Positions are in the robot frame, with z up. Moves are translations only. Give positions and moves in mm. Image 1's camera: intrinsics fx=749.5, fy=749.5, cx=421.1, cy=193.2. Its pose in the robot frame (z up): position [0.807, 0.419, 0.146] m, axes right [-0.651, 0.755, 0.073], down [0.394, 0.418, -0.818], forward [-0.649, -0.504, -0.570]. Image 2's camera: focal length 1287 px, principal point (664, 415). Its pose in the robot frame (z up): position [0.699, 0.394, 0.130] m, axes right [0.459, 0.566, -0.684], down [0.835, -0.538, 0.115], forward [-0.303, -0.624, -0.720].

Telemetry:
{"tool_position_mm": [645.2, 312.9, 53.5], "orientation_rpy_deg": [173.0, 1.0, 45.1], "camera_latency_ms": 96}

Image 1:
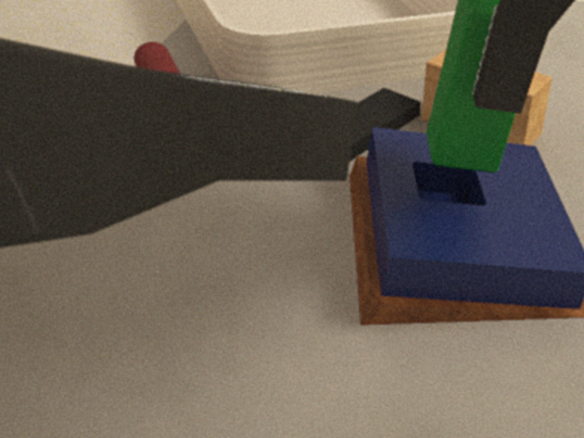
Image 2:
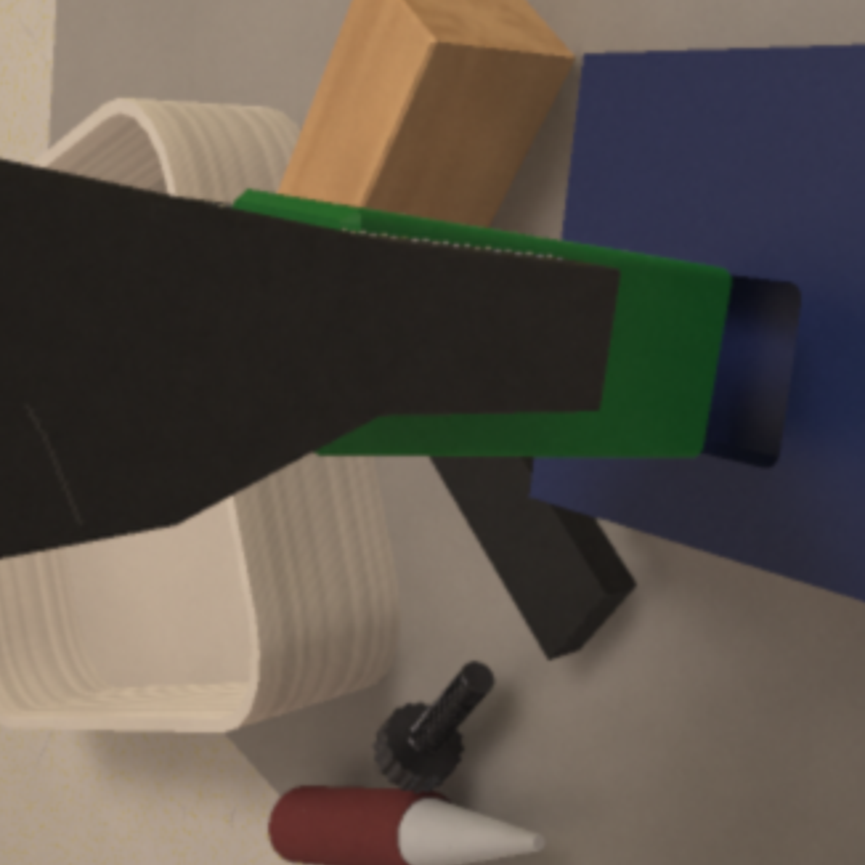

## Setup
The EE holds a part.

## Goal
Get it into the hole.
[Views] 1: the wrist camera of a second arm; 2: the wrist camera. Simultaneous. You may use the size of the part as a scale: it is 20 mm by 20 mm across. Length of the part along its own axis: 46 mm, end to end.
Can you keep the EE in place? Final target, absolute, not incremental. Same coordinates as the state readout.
[645.2, 312.9, 53.5]

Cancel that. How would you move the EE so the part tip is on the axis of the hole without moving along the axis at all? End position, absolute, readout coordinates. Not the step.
[646.0, 312.0, 53.7]

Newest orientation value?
[173.0, 1.0, 45.1]
